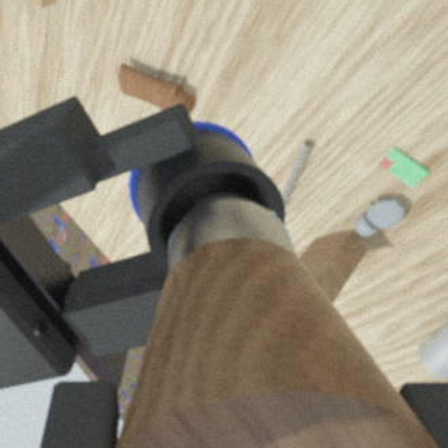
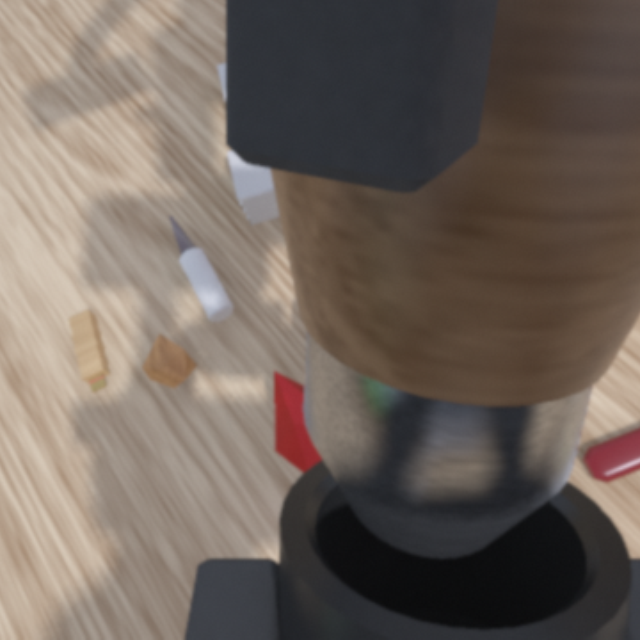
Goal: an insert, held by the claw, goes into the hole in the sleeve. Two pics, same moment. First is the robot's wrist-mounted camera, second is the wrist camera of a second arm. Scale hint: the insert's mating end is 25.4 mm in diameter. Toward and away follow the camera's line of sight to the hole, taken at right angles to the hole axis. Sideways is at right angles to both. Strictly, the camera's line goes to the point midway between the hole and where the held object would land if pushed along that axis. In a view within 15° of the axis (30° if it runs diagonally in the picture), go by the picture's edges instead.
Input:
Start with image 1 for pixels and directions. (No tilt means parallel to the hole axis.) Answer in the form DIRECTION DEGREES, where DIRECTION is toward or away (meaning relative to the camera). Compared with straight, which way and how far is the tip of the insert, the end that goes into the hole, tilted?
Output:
toward 3
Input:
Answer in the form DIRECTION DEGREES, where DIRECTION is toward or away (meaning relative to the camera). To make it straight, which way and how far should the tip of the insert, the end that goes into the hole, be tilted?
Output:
away 3
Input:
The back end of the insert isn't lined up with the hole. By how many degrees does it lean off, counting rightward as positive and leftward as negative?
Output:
-14°
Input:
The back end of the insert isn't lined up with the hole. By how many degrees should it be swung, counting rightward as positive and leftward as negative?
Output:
+14°
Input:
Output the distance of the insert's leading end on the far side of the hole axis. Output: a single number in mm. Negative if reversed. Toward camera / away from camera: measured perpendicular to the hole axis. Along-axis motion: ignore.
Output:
-1.8
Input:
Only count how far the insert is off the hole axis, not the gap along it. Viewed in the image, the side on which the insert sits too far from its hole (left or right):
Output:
Right
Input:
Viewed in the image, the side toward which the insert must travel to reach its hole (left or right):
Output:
Left
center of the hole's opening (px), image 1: (217, 227)
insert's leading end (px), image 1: (223, 222)
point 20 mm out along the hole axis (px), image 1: (249, 282)
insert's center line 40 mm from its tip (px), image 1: (255, 400)
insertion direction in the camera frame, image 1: [-0.18, -0.31, 0.93]
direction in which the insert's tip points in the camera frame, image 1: [0.01, -0.46, 0.89]
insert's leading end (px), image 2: (423, 489)
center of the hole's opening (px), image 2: (444, 517)
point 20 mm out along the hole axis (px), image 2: (449, 322)
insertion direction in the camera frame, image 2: [0.00, 0.99, 0.11]
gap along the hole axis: 2.1 mm
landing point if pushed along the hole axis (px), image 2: (423, 507)
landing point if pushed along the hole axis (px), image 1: (221, 217)
